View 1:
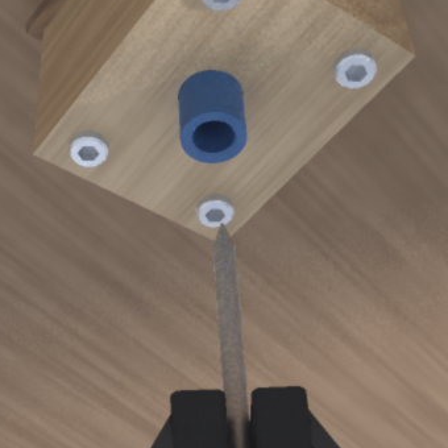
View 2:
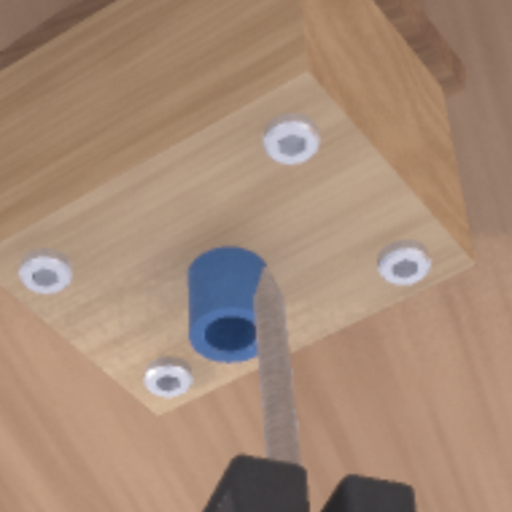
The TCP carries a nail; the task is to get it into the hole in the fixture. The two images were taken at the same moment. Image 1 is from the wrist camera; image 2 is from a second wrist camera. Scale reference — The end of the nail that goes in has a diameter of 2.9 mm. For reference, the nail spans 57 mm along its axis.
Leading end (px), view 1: [222, 223]
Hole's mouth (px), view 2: [231, 335]
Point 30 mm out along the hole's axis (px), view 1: [227, 321]
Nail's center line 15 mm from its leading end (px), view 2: [276, 386]
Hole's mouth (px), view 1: [213, 138]
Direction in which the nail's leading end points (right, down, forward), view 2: [-0.04, -0.70, 0.72]
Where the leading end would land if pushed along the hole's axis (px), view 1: [221, 210]
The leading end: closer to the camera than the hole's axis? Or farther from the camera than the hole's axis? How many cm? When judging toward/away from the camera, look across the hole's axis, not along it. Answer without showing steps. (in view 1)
1.3 cm farther
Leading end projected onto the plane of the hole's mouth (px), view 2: [264, 249]
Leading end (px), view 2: [265, 267]
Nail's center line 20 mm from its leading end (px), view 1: [231, 345]
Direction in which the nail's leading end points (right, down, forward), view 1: [-0.03, -0.76, 0.65]
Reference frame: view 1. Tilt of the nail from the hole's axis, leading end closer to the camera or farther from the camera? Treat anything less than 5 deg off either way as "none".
none
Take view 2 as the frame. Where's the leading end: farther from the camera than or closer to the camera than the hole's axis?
Closer
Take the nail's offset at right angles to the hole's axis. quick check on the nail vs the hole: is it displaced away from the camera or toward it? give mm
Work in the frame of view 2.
toward the camera, 12 mm
